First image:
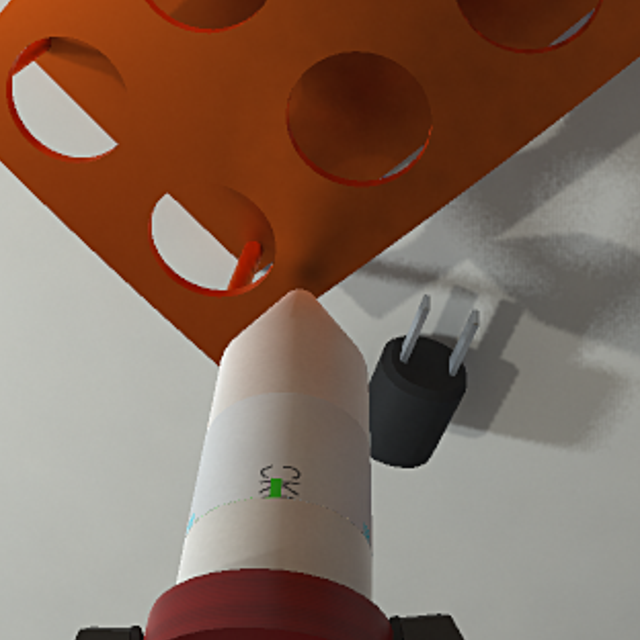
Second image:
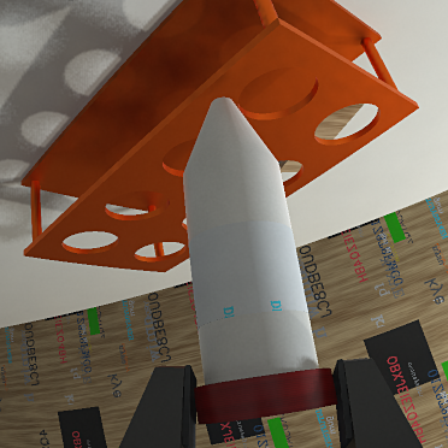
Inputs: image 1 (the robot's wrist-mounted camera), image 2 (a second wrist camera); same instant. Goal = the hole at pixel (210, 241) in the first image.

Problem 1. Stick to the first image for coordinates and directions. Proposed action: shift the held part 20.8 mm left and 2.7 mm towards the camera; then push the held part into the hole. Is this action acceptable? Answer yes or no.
No. Swing the held part's tail end 5.8° left, pivoting on its tip. Then make that move, and push it straight in.
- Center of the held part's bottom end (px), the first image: [299, 303]
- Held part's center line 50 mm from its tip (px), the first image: [283, 488]
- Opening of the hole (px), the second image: [278, 95]
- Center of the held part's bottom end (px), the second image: [222, 103]
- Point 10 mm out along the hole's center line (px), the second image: [287, 120]
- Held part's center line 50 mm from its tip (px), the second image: [245, 270]
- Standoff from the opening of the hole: 5.3 mm
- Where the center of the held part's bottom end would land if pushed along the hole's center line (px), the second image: [218, 89]
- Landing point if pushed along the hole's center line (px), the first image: [303, 288]
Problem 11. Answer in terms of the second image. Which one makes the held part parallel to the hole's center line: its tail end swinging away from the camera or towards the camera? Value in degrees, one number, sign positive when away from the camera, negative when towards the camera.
1.0
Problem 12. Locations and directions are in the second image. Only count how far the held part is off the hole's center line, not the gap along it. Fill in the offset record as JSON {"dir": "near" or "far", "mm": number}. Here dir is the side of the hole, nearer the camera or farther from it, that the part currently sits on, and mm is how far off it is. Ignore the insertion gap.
{"dir": "near", "mm": 12.0}
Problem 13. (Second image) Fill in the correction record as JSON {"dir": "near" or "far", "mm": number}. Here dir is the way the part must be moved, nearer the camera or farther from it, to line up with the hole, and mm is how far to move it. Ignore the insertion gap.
{"dir": "far", "mm": 12.0}
